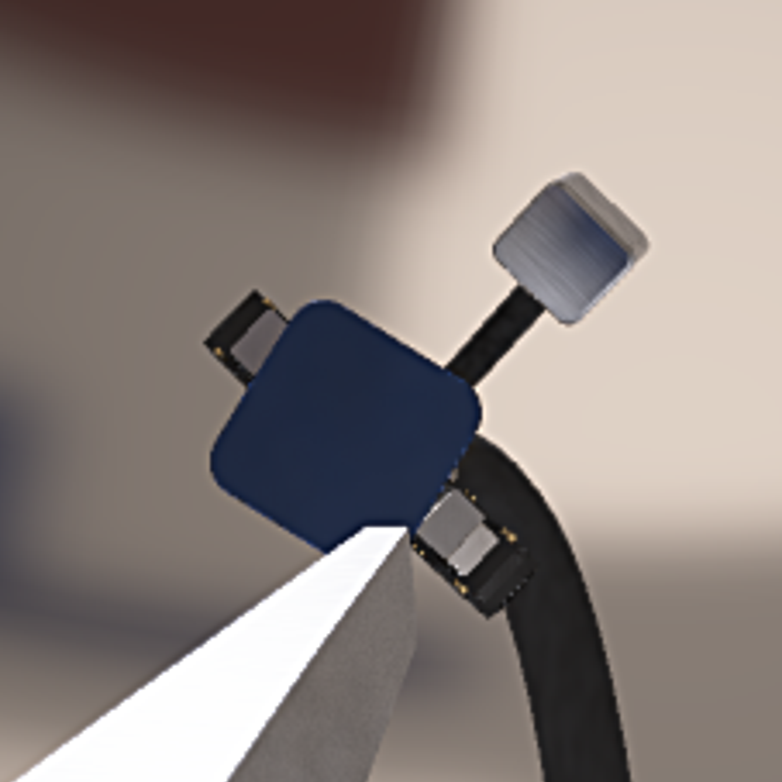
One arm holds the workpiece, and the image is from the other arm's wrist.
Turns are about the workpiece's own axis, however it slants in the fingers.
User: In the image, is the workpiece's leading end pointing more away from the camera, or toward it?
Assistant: toward
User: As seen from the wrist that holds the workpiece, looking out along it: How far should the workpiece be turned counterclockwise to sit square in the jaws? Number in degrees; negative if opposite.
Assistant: 12
